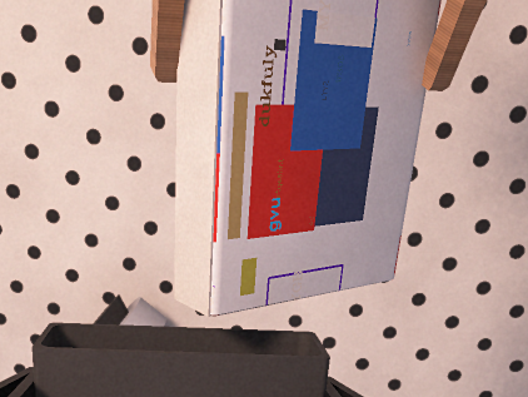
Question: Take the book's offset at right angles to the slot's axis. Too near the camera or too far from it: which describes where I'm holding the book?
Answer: Too far from it.

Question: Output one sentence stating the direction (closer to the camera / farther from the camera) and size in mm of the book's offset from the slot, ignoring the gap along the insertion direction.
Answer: The book is 21 mm farther from the camera.

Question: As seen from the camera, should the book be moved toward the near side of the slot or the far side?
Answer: near

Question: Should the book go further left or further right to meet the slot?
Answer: left

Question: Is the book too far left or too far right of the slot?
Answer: right

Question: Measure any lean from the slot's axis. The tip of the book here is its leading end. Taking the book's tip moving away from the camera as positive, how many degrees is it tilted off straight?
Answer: 4°

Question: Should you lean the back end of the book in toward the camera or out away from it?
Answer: away
